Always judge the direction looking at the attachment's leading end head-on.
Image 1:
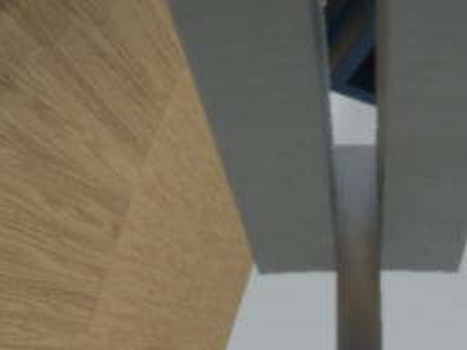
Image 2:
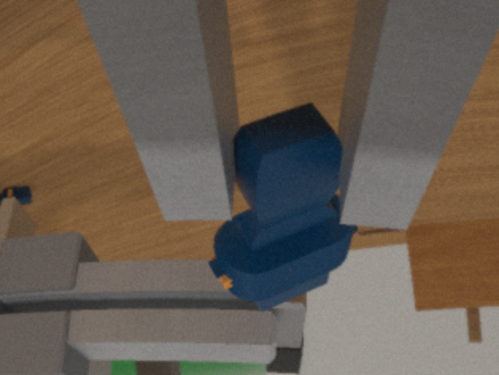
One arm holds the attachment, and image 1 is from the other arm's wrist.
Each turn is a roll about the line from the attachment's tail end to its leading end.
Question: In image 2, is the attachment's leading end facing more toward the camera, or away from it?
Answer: away
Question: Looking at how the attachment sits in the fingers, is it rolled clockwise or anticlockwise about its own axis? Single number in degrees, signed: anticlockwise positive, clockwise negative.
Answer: -29
